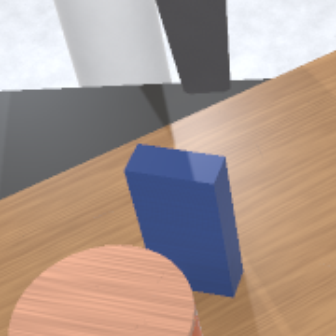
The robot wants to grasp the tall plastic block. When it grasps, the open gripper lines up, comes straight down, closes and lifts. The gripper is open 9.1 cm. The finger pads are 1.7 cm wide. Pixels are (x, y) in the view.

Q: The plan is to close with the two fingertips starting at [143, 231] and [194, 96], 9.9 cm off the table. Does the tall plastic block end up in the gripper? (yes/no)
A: no
